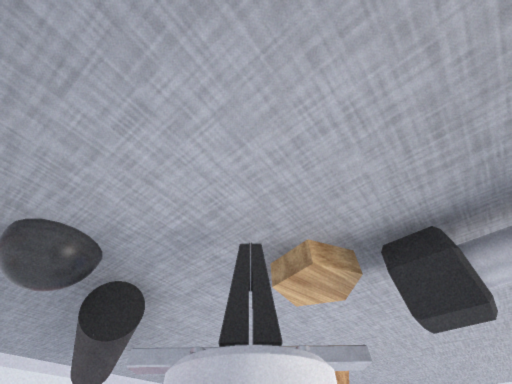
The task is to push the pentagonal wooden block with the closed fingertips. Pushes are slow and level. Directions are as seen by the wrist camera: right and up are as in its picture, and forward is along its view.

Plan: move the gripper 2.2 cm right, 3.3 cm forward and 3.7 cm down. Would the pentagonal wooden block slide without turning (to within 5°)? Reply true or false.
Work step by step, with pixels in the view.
The push goes from [250, 247] to [283, 290].
In the view, it goes mostly down.
The center of mass is at [314, 275]. Projected to the push's height, it's at [316, 281].
The push's line passes left of the center of mass.
Pushing down, left of the center of mass, turns it counterclockwise.
Answer: false

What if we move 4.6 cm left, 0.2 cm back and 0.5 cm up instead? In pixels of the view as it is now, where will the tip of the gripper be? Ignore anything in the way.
[166, 240]

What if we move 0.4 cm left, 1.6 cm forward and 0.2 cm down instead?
[245, 245]

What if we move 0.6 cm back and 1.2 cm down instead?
[250, 272]
